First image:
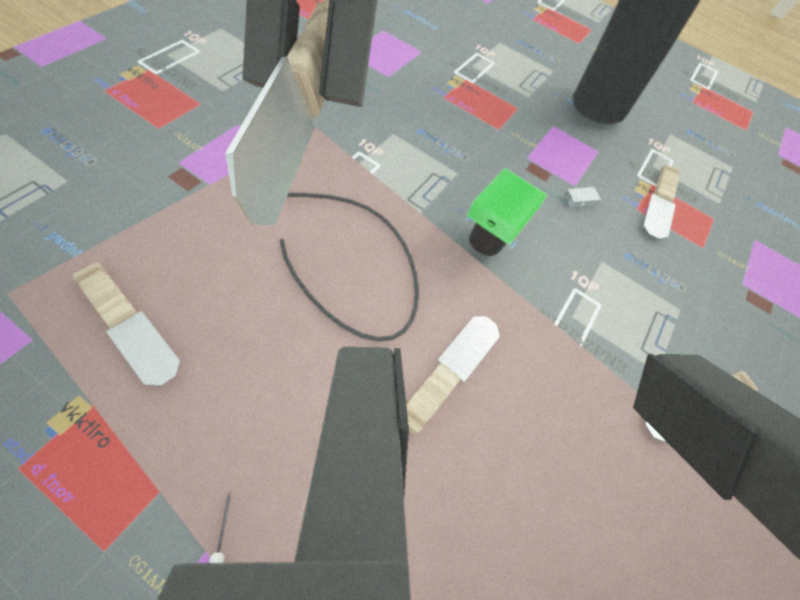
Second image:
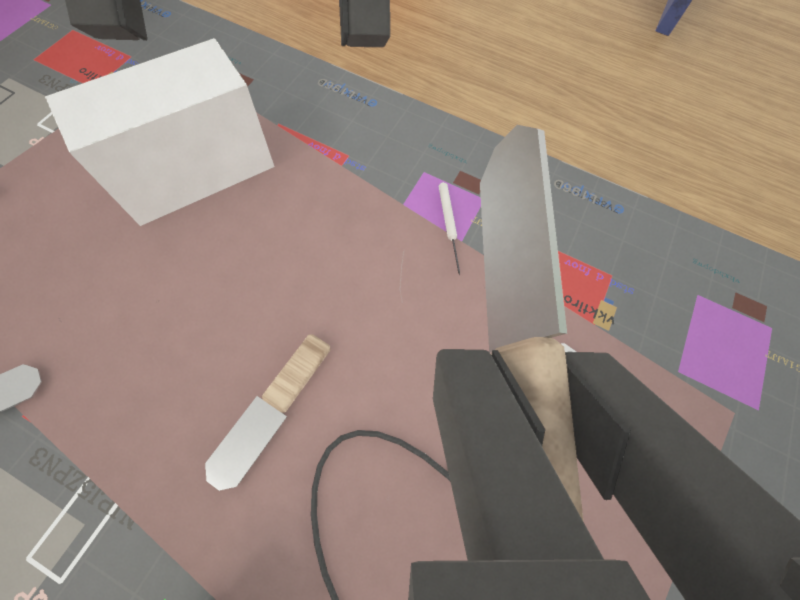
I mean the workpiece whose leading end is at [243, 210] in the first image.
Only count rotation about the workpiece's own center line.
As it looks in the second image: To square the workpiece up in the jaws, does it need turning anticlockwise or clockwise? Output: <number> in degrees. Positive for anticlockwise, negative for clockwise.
19
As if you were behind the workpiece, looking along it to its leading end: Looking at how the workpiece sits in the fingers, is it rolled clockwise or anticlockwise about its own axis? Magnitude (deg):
Clockwise, 19 deg
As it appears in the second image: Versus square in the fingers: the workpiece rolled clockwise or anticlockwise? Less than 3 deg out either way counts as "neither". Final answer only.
Clockwise
